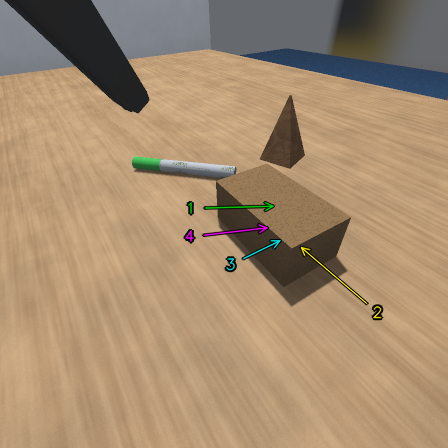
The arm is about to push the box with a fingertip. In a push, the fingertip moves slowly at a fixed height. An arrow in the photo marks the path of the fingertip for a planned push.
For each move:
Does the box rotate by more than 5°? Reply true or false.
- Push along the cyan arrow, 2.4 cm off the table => true
